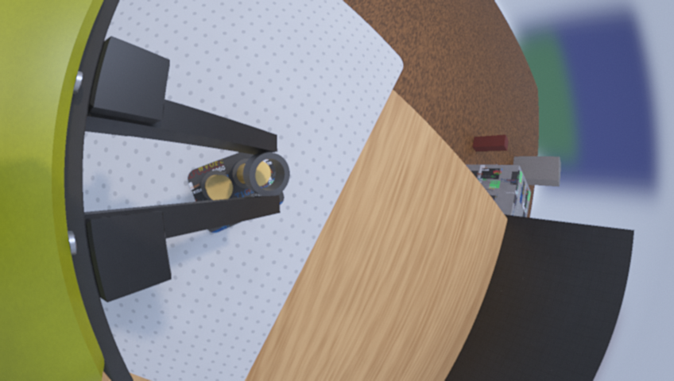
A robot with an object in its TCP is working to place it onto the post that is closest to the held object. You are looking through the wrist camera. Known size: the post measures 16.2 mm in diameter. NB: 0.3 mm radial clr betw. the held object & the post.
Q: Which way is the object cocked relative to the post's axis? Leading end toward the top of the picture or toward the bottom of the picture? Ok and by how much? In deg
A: Up, 4.2°

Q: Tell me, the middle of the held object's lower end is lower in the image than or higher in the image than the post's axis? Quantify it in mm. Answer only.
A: 0 mm

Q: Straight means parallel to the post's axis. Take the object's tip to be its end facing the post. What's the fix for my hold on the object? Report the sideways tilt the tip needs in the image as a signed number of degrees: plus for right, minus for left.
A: 6.8°

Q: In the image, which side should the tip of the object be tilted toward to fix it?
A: Right
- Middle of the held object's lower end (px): (262, 173)
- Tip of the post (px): (258, 173)
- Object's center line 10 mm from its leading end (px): (269, 174)
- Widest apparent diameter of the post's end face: 26 px
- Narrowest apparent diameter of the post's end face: 24 px
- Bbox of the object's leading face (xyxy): [242, 152, 280, 193]
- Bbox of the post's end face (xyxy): [246, 160, 270, 186]
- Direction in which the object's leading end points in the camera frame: [-0.62, -0.13, 0.77]
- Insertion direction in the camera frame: [-0.53, -0.06, 0.85]
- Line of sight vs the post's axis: 13.6°

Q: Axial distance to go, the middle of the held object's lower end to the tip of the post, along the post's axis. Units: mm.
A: Hard to tell from nearly end-on: probably 4 to 21 mm. A side view would help.
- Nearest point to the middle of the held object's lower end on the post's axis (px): (265, 173)
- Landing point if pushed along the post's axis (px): (255, 173)
